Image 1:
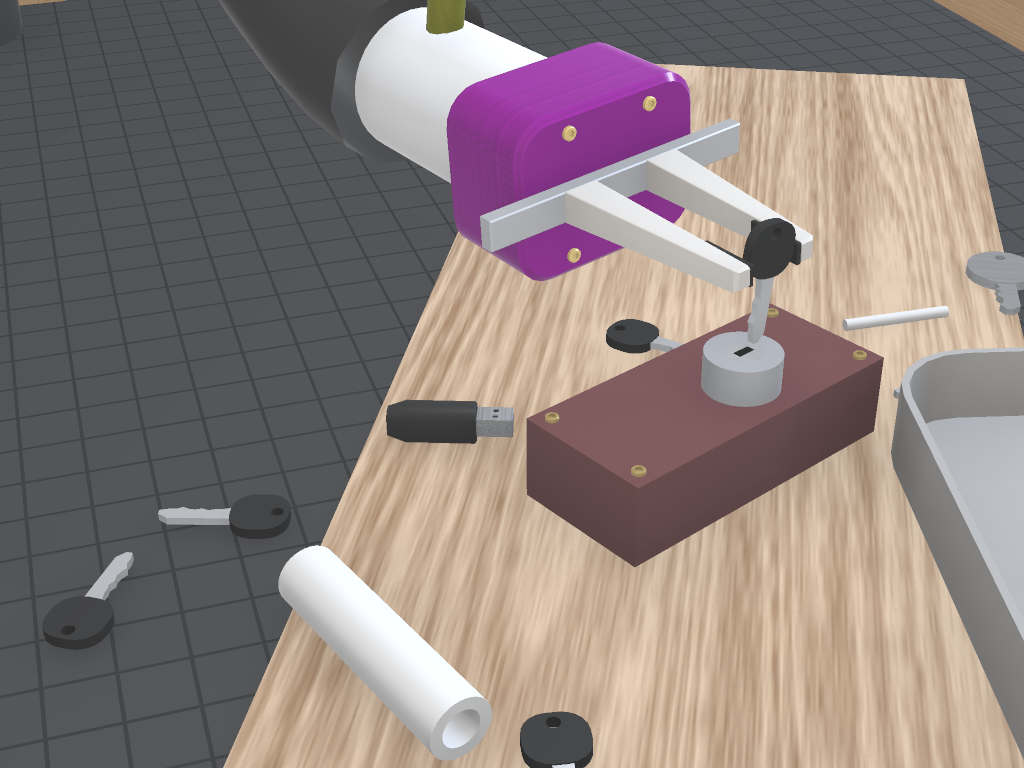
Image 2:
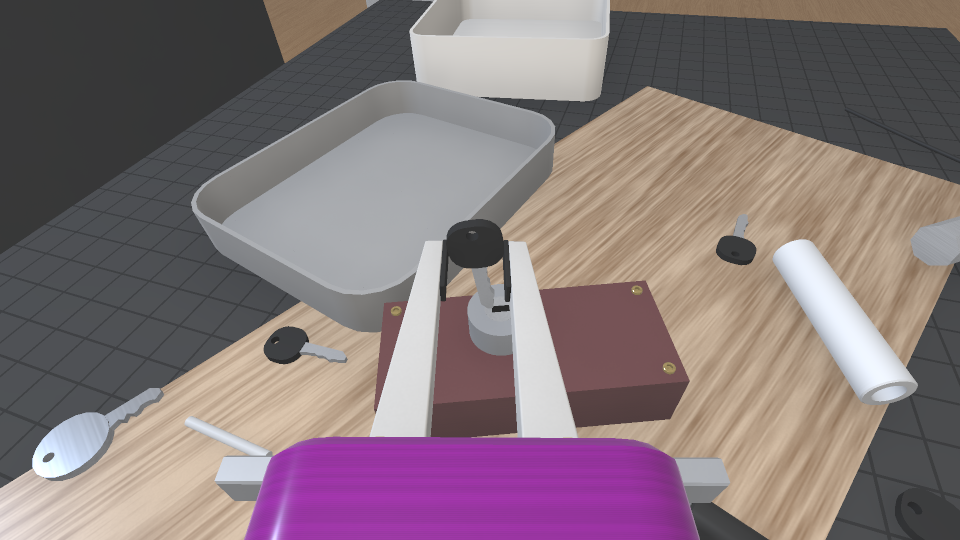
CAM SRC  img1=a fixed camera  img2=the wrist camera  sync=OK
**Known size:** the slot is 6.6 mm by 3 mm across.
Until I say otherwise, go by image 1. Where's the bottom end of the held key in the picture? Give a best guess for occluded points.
(752, 341)
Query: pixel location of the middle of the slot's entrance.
(743, 351)
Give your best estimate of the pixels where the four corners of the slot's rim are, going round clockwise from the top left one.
(732, 353), (747, 346), (754, 349), (740, 357)
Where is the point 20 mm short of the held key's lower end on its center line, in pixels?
(763, 282)
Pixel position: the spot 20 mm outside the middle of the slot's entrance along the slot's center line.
(748, 294)
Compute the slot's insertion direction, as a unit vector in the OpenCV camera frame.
[0.01, 0.85, 0.52]
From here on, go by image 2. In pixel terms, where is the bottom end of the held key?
(490, 305)
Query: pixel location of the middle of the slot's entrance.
(500, 308)
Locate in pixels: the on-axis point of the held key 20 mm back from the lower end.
(481, 268)
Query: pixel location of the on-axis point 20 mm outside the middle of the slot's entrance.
(499, 271)
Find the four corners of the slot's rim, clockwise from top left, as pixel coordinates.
(491, 306), (509, 304), (509, 311), (492, 312)
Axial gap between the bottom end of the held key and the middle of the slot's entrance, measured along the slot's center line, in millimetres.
2.2 mm
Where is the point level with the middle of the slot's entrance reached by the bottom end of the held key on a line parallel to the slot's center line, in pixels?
(490, 309)
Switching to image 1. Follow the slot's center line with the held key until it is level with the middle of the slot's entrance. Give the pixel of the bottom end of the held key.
(752, 347)
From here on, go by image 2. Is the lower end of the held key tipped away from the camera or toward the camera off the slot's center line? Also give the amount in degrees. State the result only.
0°
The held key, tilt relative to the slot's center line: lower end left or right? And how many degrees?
Right, 7°
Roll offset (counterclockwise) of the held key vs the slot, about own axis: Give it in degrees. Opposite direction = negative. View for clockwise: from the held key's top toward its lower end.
-4
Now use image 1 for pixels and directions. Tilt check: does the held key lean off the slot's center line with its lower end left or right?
Left
